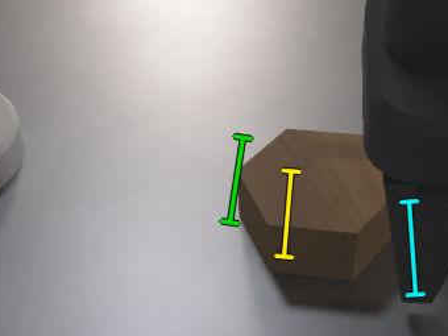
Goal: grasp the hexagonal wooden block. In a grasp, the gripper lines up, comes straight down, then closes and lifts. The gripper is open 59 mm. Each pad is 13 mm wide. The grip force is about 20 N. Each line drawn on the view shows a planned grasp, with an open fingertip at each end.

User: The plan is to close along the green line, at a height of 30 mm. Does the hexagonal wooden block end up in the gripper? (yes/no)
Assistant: no
